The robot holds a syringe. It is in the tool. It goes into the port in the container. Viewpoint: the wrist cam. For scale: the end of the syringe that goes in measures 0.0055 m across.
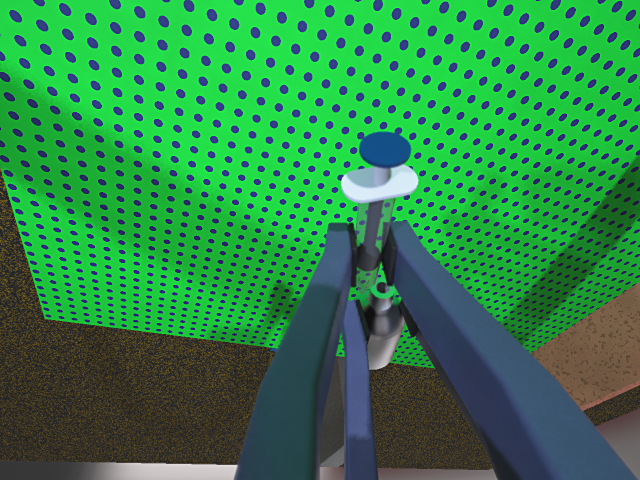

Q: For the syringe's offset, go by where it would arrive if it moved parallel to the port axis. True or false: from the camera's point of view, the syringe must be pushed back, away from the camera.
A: True
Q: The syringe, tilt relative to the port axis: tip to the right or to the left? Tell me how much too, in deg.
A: Left, 1 degree
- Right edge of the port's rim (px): (389, 288)
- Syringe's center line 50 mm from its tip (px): (370, 240)
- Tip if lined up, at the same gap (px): (382, 287)
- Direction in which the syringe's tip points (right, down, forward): [0.03, 0.58, 0.81]
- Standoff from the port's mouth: 0.4 mm
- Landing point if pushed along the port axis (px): (361, 290)
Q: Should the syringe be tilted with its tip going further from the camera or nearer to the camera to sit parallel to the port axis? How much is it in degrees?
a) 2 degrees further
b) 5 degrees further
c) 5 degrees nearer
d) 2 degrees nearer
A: c
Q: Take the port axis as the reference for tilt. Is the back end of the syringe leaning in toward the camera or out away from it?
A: toward
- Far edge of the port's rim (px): (383, 282)
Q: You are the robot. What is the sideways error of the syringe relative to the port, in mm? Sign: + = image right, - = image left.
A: -11.4 mm
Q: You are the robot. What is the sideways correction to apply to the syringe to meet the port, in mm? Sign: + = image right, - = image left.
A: +11.4 mm
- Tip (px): (361, 290)
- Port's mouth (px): (382, 287)
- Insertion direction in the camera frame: [0.03, 0.65, 0.76]
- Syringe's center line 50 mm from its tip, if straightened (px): (369, 232)
